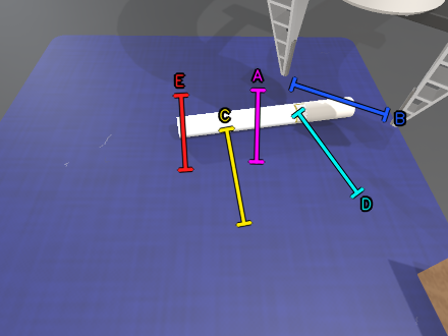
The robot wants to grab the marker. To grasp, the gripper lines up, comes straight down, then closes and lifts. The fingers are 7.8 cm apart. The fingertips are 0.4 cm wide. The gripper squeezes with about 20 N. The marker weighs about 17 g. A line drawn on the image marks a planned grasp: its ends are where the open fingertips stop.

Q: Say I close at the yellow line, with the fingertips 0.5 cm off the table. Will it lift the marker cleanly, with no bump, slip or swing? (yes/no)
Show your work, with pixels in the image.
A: Open fingertips: (226, 129) and (244, 223)
Way in: a finger hits the marker at (223, 116).
Answer: no
